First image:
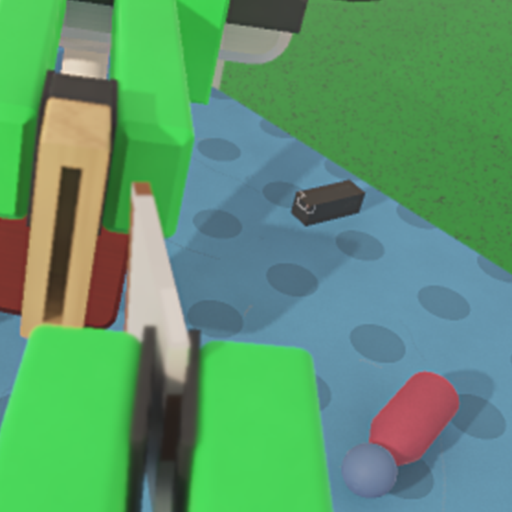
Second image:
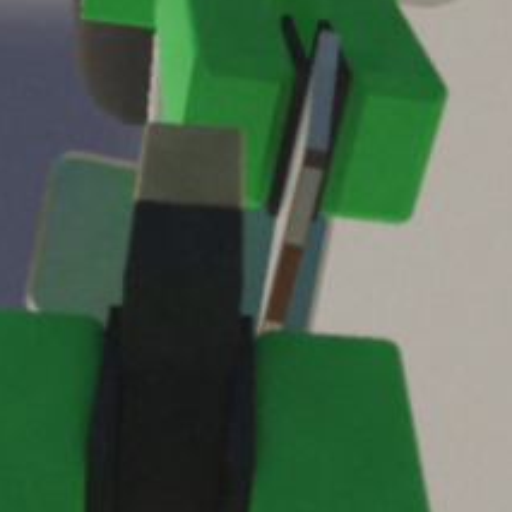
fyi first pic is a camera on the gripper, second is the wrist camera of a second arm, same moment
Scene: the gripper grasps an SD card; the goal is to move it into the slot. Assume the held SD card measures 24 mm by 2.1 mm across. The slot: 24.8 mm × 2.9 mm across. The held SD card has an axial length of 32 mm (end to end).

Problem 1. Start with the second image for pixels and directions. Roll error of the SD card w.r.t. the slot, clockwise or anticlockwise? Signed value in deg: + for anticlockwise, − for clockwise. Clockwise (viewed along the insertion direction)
6
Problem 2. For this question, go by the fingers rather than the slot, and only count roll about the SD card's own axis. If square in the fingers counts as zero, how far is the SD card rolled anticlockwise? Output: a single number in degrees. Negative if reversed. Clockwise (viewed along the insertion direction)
0
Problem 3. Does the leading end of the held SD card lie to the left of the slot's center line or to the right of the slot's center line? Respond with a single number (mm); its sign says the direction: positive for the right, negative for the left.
10
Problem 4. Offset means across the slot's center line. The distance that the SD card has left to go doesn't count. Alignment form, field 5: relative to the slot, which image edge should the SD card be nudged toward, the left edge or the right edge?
Left edge
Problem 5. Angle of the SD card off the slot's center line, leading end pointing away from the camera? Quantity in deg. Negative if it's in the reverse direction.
1
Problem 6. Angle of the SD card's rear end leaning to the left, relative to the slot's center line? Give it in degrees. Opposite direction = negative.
-6
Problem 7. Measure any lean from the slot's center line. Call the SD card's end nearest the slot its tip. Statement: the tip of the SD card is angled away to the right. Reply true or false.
false
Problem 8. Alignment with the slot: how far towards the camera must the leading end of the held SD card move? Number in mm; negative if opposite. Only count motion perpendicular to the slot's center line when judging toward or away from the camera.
2
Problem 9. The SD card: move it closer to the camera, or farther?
Closer
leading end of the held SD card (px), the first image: [135, 262]
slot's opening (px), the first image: [61, 249]
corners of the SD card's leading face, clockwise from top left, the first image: [132, 181], [149, 181], [138, 333], [123, 334]
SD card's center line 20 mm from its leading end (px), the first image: [155, 361]
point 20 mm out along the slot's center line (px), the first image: [50, 341]
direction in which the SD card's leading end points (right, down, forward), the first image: [-0.11, -0.56, 0.82]
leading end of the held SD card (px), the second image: [286, 273]
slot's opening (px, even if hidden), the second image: [184, 270]
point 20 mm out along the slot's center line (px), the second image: [191, 169]
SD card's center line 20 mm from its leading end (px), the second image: [301, 173]
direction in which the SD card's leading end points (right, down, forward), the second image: [-0.19, 0.51, -0.84]
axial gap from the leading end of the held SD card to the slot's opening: 3 mm
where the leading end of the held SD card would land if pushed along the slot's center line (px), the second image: [287, 288]
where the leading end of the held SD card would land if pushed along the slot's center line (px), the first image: [135, 251]
